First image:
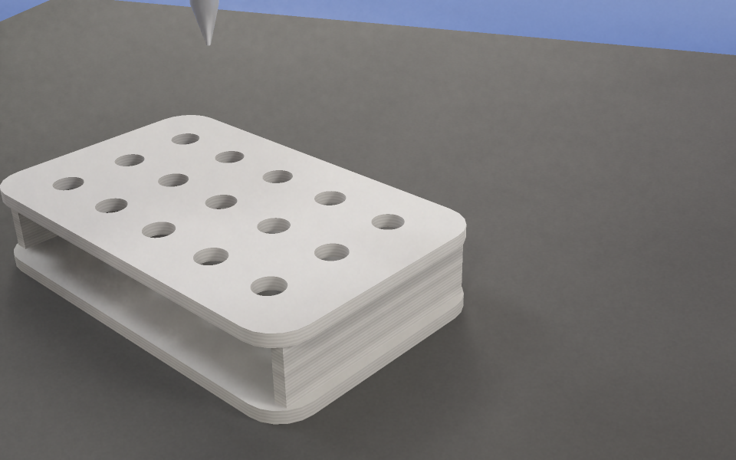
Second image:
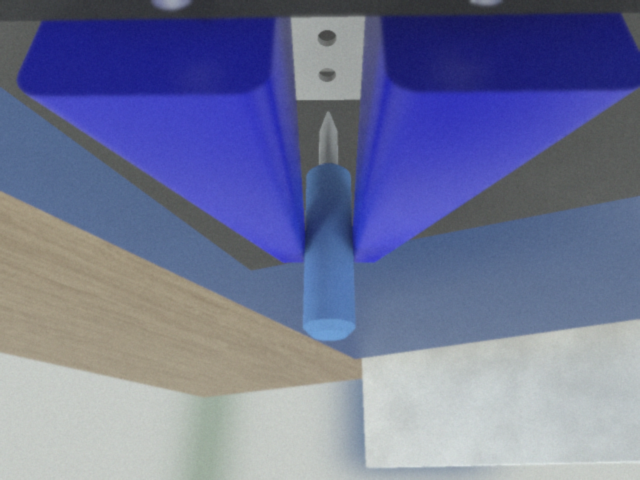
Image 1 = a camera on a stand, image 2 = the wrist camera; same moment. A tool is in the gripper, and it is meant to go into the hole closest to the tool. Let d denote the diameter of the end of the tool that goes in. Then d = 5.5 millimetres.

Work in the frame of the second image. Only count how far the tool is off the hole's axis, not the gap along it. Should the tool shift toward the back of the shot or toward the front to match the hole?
Toward the front
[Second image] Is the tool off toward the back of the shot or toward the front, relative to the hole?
Toward the back
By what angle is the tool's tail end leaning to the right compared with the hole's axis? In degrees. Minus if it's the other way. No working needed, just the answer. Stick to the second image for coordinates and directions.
0.0
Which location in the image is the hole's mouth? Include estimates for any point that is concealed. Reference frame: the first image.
[221, 201]
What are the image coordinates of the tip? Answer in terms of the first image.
[208, 44]
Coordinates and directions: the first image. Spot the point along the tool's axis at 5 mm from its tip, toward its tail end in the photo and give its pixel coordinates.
[206, 19]
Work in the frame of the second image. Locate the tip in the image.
[328, 112]
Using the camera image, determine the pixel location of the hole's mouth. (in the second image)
[327, 38]
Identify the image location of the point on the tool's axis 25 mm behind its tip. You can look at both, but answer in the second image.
[328, 178]
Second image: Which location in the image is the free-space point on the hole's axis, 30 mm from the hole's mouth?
[327, 102]
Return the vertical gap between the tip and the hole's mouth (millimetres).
33.3
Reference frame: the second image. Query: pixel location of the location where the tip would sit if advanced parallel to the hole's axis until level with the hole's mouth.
[328, 40]
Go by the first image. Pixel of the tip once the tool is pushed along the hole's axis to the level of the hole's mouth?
[223, 200]
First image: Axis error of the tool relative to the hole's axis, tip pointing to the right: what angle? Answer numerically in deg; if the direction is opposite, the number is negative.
0.0
